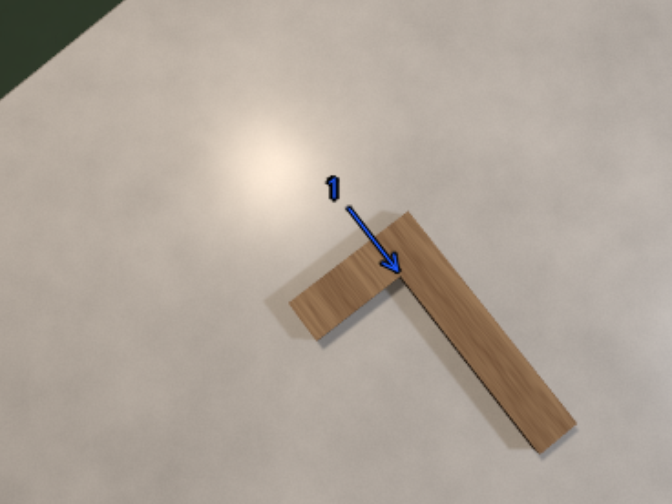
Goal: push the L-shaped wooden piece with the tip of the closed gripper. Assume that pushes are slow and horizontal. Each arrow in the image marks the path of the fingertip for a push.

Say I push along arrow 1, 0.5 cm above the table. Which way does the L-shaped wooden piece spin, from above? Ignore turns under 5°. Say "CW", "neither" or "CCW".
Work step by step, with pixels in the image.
The push goes from (348, 208) to (397, 270).
In the image, it goes mostly down.
The center of mass is at (434, 317).
The push's line passes through the center of mass.
Pushing down, through the center of mass, slides it with almost no turn.
Answer: neither
